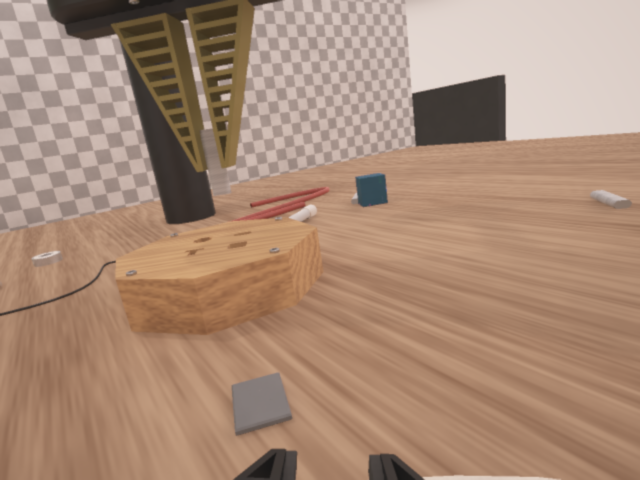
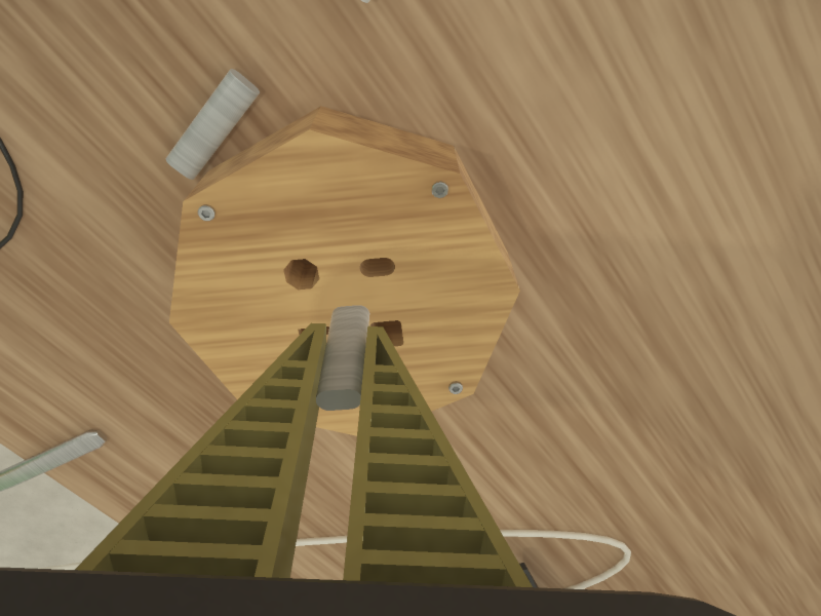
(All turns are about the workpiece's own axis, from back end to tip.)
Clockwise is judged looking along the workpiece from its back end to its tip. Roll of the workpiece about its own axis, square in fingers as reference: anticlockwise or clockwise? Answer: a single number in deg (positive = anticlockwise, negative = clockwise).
9
